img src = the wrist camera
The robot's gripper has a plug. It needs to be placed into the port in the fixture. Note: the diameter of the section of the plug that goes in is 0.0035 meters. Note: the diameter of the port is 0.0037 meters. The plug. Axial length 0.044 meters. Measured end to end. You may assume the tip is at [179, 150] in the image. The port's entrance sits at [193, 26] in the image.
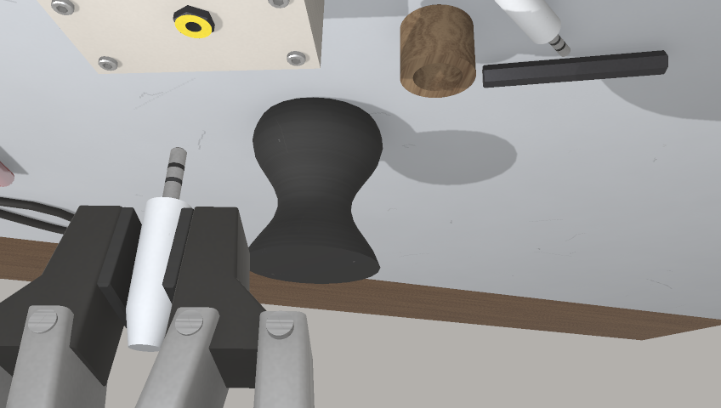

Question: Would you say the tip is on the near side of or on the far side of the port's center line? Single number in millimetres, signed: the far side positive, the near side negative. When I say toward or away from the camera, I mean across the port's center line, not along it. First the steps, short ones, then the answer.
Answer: Tip at [179, 150], port at [193, 26]
Gap along the axis ≈ 31.1 mm
Pushed straight in, it lands at [197, 34]
Its miss has a component of 6.2 px to the far side
Scale that way ≈ 2.55 px/mm
Offset = 6.2 / 2.55 = 2.4 mm
Answer: 2.4
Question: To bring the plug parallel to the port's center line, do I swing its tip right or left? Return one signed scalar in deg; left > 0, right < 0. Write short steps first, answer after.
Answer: Tip at [179, 150]
30 mm back along its center line: [156, 279]
If it were straight, that would be at [158, 283]
The difference has a component of 2.4 px left
At about 5.26 px/mm, that's 2.4 / 5.26 = 0.5 mm
Its back end leans asin(0.5 / 30) = 1° that way, so its tip points right
Answer: 1
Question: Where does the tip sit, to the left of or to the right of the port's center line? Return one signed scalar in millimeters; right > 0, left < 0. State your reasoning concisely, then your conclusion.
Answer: Tip at [179, 150], port at [193, 26]
Gap along the axis ≈ 31.1 mm
Pushed straight in, it lands at [197, 34]
Its miss has a component of 4.6 px right
Scale that way ≈ 4.43 px/mm
Offset = 4.6 / 4.43 = 1.0 mm
Answer: 1.0
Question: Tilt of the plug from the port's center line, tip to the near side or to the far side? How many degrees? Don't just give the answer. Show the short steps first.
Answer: If it were straight, the plug would be seen about 65° from end-on
It's seen about 60° from end-on
Its back end leans 65 - 60 = 5° to the near side, so its tip points to the far side
Answer: 5° to the far side
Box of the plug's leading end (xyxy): [173, 147, 184, 152]
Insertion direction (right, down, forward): [0.02, -0.93, 0.37]
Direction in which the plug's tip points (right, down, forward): [0.01, -0.90, 0.44]
